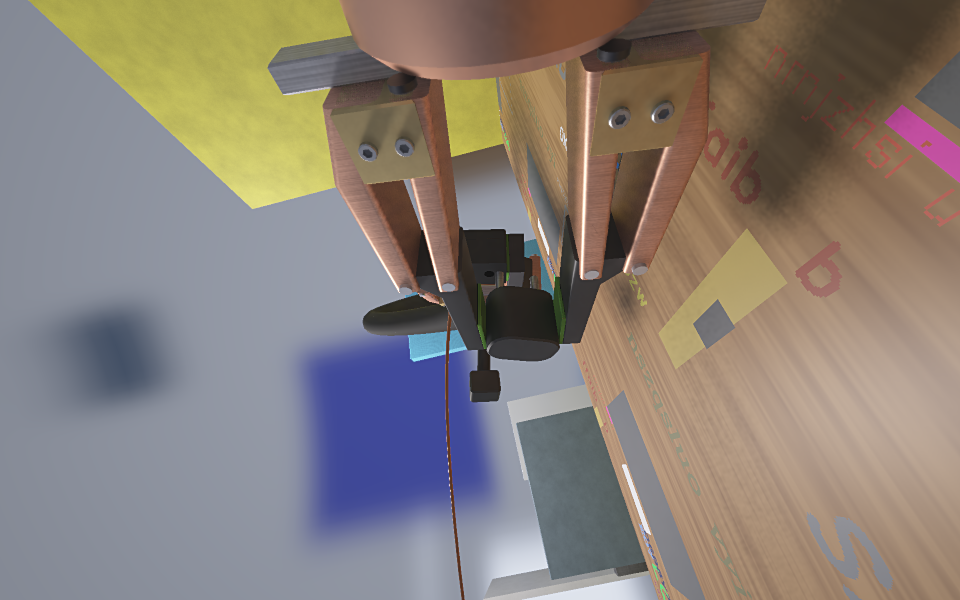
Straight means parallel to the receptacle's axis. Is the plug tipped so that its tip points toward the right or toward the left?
Its tip points toward the left.
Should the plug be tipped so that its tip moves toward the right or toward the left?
Its tip should move toward the right.
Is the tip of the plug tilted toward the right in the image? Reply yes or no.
no
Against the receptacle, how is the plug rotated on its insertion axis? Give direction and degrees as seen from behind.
Clockwise 15°
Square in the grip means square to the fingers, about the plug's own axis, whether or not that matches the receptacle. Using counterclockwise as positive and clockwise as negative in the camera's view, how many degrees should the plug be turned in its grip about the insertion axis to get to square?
+20°
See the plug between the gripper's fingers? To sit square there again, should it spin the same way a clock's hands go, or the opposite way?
It should spin the opposite way to a clock's hands, by 20°.
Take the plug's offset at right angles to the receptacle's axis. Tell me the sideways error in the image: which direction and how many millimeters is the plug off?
Right, 24.0 mm
